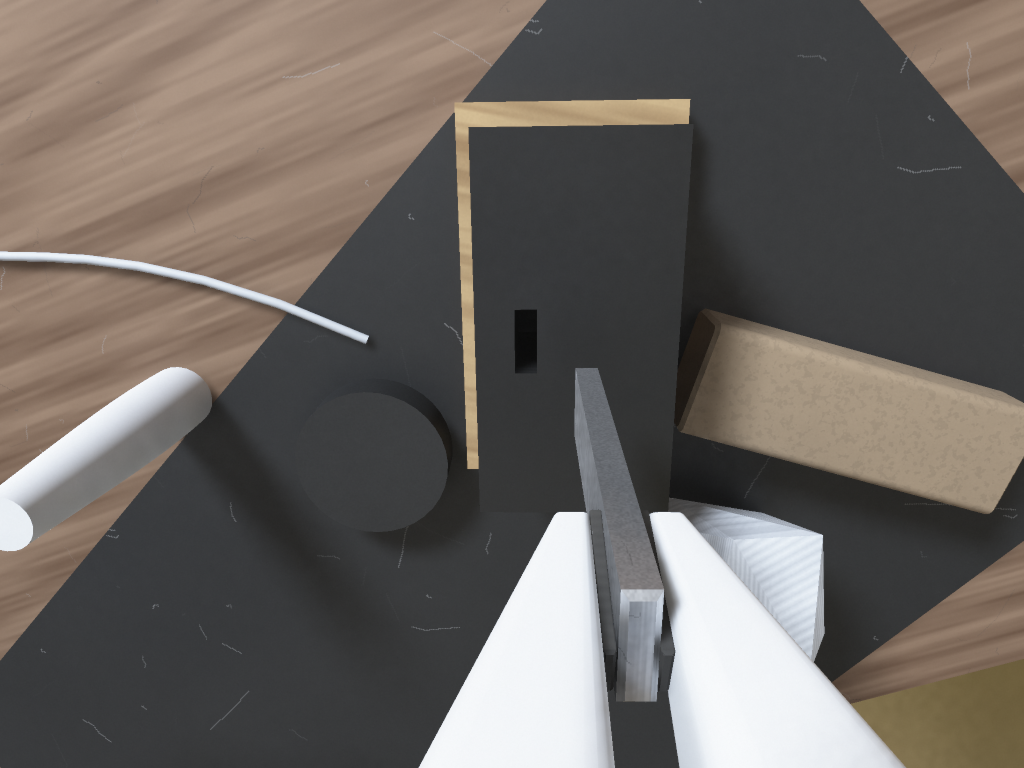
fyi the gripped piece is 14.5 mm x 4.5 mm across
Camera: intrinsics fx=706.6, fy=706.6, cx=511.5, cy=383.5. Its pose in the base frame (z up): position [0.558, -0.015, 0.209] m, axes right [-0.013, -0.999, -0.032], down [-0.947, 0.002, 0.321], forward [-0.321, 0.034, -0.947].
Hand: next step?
Shift the gripped piece 11.9 mm to the left and 7.7 mm toward the viewer. Then push it straight in.
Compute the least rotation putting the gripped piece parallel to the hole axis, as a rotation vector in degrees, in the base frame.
[-1, 1, 0]
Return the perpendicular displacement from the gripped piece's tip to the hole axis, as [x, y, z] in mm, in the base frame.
[6.7, 12.5, 0.0]
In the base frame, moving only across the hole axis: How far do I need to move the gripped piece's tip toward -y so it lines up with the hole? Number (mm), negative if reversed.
-12.5
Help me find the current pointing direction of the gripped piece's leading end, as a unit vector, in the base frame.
[0.01, 0.01, -1.00]
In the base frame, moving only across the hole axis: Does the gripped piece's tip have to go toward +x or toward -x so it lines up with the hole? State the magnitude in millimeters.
+x, 6.7 mm
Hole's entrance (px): (525, 342)
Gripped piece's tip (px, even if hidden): (585, 400)
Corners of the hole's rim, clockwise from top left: (514, 309), (537, 309), (537, 373), (515, 373)
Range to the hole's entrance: 16.4 cm
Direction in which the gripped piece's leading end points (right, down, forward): [0.02, -0.33, 0.94]
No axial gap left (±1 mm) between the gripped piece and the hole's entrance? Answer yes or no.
No
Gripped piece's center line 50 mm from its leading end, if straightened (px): (609, 522)
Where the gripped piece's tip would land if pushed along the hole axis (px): (579, 369)
